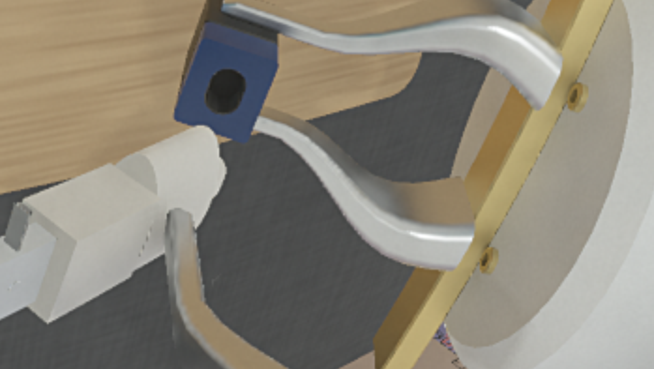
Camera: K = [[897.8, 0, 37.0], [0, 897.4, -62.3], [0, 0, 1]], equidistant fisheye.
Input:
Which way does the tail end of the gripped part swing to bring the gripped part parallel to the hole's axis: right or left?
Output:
right
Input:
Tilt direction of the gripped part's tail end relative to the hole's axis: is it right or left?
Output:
left
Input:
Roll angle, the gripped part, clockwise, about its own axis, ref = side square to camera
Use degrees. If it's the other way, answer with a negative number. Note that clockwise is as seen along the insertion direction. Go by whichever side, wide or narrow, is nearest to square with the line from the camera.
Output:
-34.1
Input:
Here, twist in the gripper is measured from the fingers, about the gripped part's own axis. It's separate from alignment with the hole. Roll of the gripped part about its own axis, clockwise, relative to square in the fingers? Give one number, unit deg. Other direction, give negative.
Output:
18.1
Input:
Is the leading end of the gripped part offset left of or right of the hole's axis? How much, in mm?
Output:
left, 0.8 mm
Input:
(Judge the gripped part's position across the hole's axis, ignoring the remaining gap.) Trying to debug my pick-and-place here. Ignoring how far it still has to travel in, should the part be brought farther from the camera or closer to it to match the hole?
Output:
Closer
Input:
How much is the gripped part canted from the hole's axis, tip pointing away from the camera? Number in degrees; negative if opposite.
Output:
7.3
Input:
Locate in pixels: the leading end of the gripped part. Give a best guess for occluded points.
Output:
[209, 175]
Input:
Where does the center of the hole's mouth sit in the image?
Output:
[225, 91]
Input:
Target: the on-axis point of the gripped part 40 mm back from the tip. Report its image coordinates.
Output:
[3, 277]
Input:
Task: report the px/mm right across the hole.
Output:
6.3
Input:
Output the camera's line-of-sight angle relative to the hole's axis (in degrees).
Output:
25.0 degrees
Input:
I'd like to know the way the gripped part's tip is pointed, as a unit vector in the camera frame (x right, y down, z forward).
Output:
[0.68, -0.07, 0.73]
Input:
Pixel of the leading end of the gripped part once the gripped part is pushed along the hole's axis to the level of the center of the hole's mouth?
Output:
[218, 104]
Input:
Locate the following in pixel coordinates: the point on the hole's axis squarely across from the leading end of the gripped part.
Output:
[216, 161]
